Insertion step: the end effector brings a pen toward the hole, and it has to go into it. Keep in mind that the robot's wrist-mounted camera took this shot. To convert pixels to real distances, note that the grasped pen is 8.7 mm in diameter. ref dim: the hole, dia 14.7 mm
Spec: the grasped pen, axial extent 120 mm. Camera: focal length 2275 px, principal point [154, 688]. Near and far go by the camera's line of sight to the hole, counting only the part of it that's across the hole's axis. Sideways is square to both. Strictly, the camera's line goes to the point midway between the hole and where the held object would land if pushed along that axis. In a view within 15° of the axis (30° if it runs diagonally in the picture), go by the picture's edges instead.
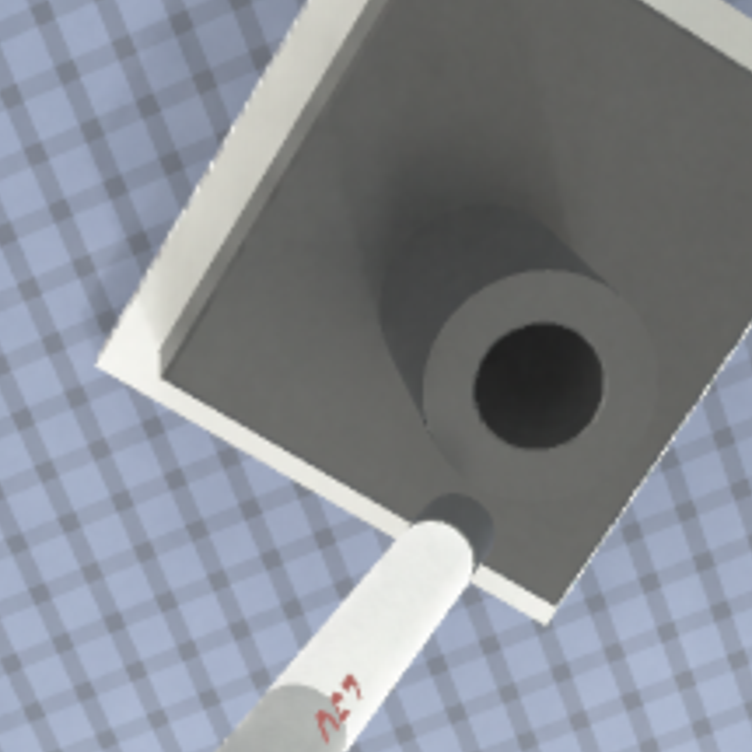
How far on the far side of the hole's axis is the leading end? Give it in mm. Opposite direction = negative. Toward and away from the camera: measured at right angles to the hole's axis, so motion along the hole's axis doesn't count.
5.8
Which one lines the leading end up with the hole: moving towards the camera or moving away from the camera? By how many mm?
Towards, 5.8 mm
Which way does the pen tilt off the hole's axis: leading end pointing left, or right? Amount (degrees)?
Right, 18 degrees
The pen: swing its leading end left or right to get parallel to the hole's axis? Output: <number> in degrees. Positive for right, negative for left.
-18
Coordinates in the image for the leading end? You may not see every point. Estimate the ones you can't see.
[457, 529]
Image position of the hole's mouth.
[540, 387]
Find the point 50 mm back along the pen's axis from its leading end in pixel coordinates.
[335, 684]
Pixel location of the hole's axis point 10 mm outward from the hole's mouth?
[555, 409]
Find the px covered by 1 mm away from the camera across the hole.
8.5
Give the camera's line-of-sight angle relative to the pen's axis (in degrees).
21 degrees
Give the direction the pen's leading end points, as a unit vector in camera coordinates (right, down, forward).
[0.34, -0.34, 0.87]
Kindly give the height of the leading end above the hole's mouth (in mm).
11.2 mm
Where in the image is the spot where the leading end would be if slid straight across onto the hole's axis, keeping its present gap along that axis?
[557, 411]
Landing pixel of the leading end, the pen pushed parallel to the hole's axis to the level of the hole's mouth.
[444, 500]
